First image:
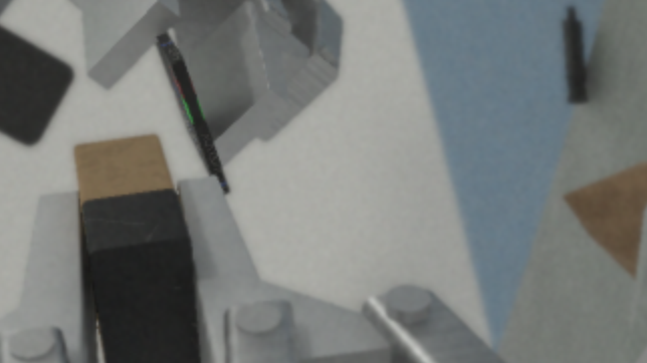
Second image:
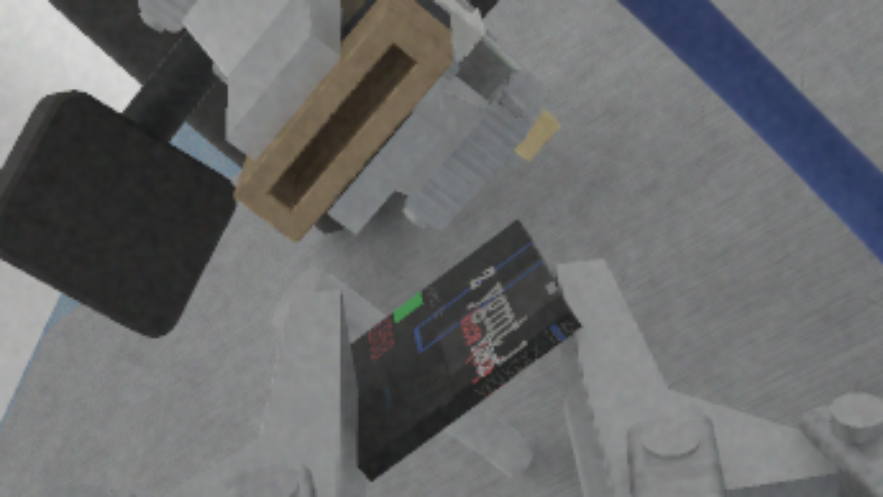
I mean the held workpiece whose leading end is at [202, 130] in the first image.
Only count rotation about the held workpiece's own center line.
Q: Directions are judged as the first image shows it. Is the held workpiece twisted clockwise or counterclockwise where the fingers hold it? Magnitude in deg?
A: clockwise, 30 degrees

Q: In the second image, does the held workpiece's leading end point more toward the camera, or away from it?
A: away

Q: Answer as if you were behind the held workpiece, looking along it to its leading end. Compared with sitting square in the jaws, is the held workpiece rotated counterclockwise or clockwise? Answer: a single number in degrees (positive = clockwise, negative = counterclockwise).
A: -30

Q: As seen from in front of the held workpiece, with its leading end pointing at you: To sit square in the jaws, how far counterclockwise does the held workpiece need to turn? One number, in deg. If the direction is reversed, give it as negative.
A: 30
